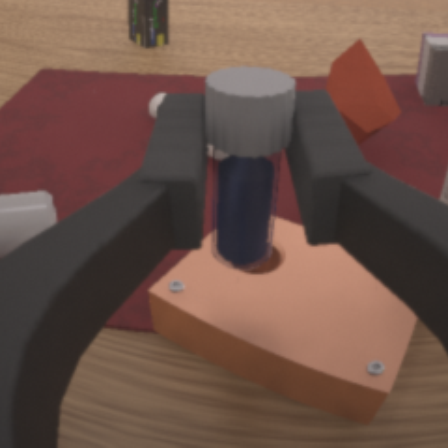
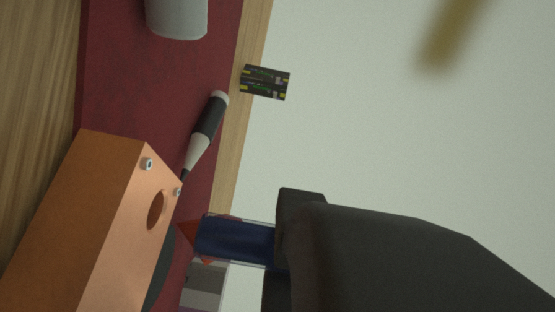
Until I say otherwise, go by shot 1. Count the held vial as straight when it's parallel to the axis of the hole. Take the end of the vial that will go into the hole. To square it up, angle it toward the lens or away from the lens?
Away from the lens

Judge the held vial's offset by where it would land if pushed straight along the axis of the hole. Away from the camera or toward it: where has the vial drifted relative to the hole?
Toward it

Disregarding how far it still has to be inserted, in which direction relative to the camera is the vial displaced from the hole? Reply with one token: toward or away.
toward

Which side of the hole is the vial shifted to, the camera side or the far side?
The camera side, 21.8 mm.

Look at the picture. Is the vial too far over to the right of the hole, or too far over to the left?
left
